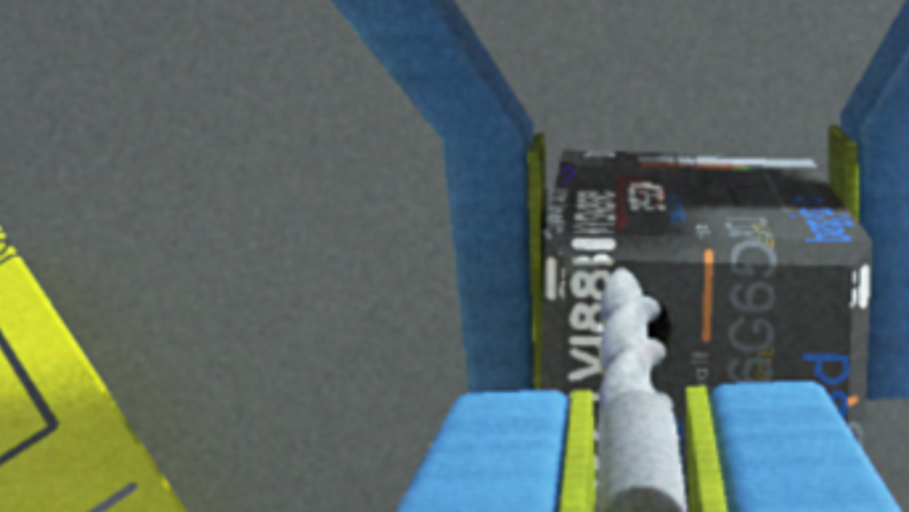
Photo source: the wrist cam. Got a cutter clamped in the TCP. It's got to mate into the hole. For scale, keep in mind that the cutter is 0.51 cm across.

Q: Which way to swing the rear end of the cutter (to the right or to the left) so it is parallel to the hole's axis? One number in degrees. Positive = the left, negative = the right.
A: 0

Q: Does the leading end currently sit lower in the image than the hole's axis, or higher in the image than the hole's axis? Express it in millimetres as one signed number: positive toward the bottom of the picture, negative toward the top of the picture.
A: -3.9

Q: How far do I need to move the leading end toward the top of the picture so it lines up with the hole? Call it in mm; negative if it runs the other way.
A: -3.9
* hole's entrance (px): (637, 329)
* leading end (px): (628, 295)
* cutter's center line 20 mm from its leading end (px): (632, 361)
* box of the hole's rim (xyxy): [603, 295, 671, 362]
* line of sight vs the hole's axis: 16°
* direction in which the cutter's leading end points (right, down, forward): [-0.03, -0.08, 1.00]
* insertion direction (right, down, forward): [-0.02, -0.08, 1.00]
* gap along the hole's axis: 3.1 mm
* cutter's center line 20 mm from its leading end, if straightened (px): (631, 361)
